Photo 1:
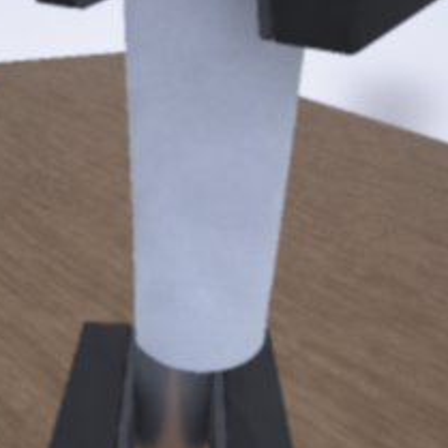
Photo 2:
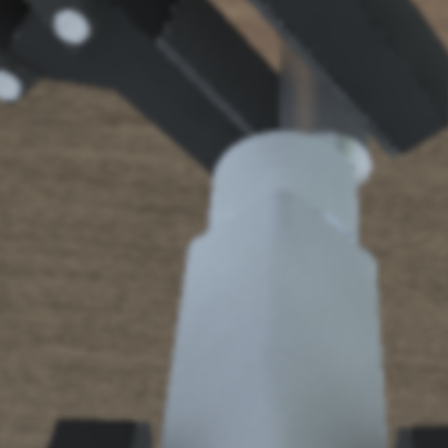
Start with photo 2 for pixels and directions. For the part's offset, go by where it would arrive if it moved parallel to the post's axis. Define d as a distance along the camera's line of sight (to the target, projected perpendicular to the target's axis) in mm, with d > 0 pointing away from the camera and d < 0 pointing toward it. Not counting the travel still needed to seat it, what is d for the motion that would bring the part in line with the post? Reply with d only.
1
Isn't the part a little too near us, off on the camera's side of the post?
Yes
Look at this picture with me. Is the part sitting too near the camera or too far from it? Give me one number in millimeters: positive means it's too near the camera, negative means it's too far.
+1 mm
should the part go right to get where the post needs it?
yes
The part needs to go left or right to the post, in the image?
Right
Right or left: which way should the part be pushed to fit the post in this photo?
It should be pushed to the right.
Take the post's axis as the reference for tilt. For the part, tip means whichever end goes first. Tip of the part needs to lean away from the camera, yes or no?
No
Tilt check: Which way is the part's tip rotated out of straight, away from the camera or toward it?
The tip is rotated 2° away from the camera.
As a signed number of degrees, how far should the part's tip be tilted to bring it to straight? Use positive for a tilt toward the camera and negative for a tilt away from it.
+2°
